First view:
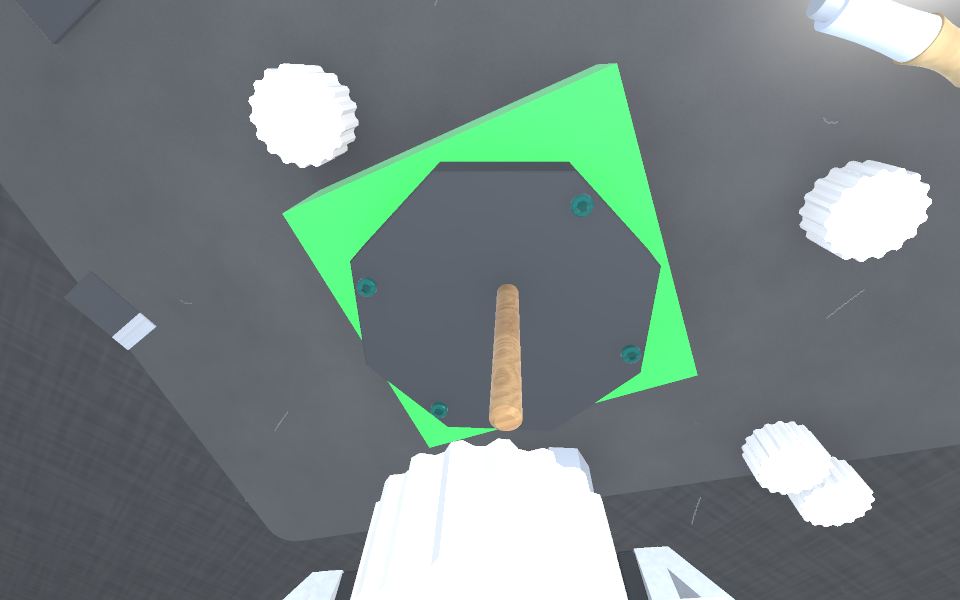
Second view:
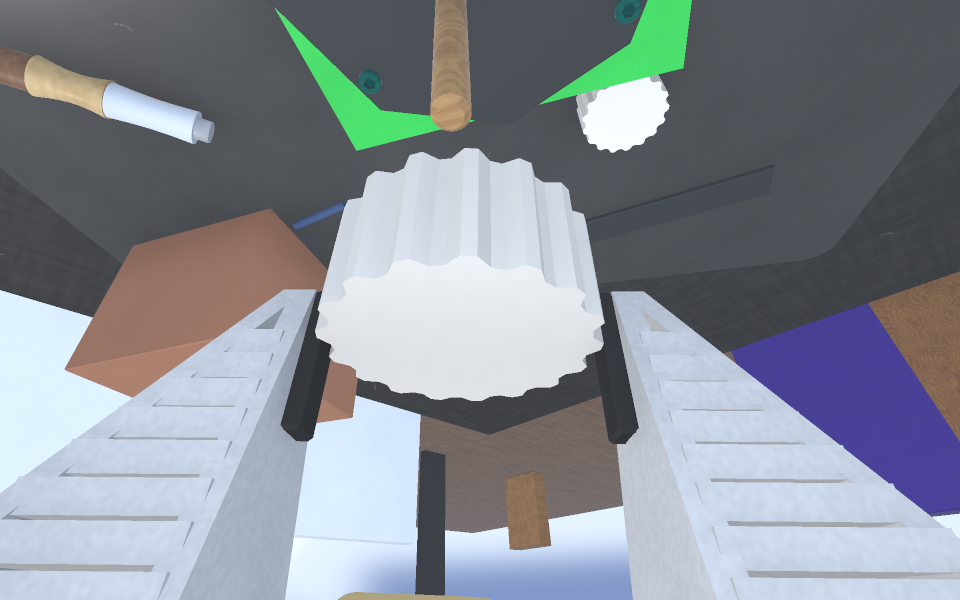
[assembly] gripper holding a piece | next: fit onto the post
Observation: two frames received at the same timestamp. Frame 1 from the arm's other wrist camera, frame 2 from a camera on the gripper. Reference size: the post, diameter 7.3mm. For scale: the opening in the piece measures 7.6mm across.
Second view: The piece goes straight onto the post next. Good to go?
No. Swing the piece's back end 3° right, pivoting on its leading end. Shift the piece 2 mm left and 5 mm closer to the camera. Then guide it straight on.
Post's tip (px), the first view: (505, 422)
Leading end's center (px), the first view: (488, 523)
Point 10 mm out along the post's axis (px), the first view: (505, 459)
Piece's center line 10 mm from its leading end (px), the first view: (488, 590)
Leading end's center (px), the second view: (464, 250)
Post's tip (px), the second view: (451, 117)
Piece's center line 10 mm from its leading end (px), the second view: (462, 306)
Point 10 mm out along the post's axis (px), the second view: (451, 153)
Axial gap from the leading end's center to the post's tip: 27 mm
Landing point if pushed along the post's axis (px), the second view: (461, 139)
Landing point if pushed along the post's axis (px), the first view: (494, 406)
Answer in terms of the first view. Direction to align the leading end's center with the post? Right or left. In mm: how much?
2 mm right
